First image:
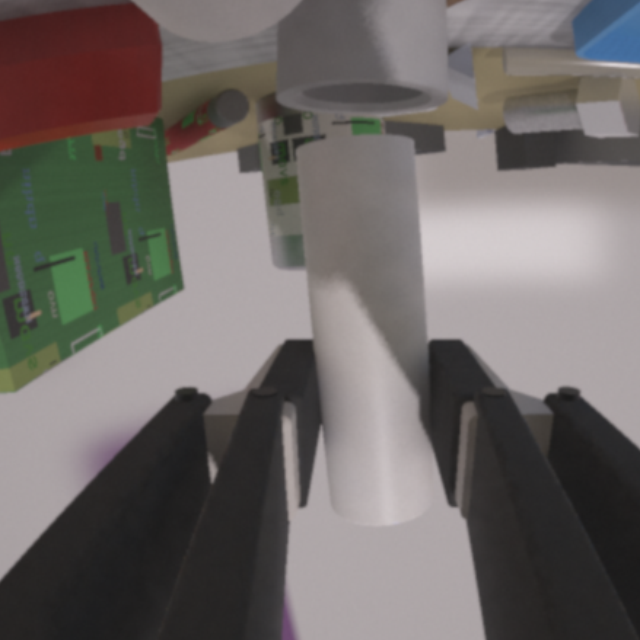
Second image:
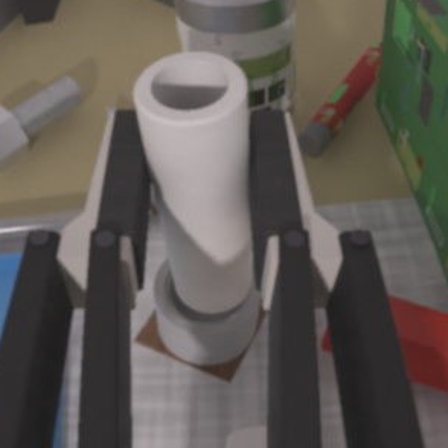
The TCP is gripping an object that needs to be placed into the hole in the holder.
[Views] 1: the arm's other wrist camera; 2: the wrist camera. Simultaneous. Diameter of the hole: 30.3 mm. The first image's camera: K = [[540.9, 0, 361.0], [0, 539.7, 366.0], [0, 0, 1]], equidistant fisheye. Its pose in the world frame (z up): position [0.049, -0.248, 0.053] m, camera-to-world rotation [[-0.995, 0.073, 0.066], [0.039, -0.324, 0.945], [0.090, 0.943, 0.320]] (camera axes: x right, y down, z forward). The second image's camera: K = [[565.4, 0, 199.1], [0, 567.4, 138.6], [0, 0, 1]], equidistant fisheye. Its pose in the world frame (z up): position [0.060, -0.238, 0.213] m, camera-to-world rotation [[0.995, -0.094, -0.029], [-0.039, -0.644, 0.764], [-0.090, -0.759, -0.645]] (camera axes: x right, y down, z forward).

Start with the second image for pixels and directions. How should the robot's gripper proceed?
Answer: Tilt the object's back end 4 deg right and 2 deg away from the camera, pivoting on its tip. Move the object 2.0 mm left and 4.8 mm away from the camera. Then push it straight in.
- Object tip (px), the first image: [354, 145]
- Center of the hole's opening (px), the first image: [362, 99]
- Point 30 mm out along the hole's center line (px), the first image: [362, 215]
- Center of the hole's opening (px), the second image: [207, 286]
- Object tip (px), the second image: [213, 279]
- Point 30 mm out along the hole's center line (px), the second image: [208, 241]
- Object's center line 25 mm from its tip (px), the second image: [208, 241]
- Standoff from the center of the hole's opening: 12.8 mm
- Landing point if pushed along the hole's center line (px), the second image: [212, 297]
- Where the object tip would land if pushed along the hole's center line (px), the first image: [354, 95]
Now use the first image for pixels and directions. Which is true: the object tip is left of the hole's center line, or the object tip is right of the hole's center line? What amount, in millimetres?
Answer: 1.8 mm left
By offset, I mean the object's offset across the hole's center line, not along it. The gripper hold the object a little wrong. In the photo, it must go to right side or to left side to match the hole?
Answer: Right side
